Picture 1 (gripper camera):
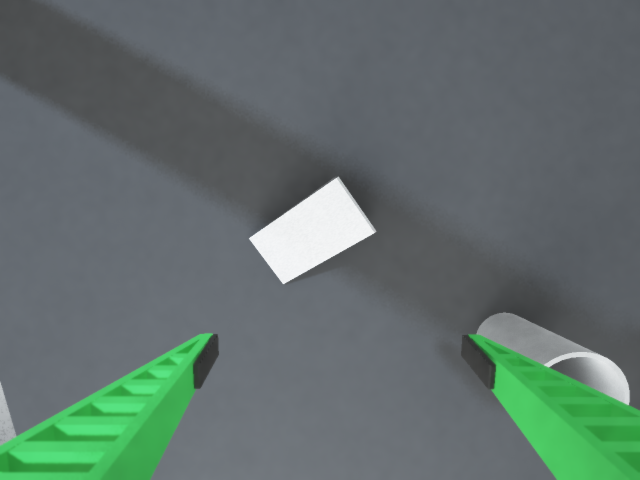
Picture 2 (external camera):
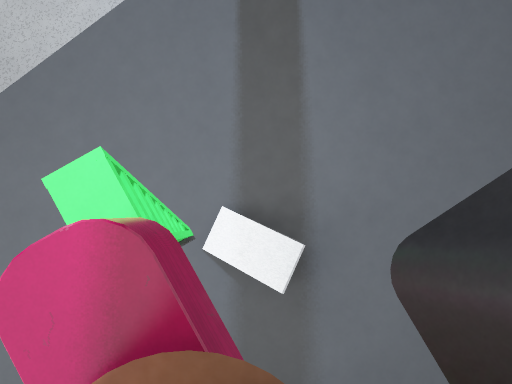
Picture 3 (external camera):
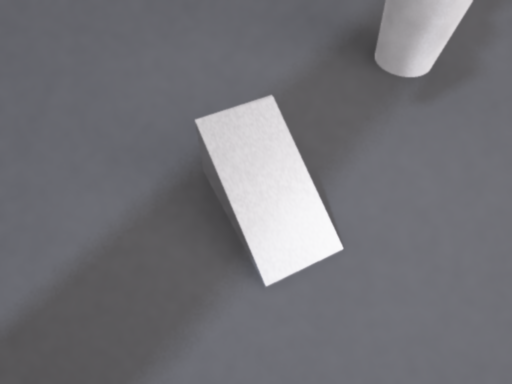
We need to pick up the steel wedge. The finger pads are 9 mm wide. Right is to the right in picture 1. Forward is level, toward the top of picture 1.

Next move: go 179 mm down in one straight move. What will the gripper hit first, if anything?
Nothing
